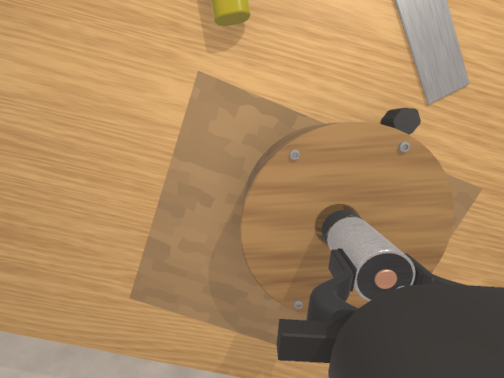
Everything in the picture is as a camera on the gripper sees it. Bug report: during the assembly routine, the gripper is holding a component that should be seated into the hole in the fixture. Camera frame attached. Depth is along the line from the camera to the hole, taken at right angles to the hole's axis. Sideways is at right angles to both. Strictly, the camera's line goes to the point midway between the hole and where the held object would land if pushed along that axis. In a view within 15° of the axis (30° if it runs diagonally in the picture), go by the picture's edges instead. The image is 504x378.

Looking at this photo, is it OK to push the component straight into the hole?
Yes. It's lined up and straight, so slide it straight in.
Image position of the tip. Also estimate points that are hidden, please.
(341, 229)
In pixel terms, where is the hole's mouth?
(337, 226)
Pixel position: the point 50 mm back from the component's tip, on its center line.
(384, 278)
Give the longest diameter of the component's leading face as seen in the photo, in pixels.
42 px
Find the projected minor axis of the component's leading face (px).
37 px
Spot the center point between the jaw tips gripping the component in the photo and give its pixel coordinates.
(366, 259)
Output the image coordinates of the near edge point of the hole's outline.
(324, 210)
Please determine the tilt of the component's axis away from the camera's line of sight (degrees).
31.2°
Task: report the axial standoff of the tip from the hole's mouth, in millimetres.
4.5 mm
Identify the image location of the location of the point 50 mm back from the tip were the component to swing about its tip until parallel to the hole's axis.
(385, 278)
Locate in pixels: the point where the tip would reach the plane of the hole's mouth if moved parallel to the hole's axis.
(339, 226)
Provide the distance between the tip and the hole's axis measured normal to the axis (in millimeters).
1.1 mm
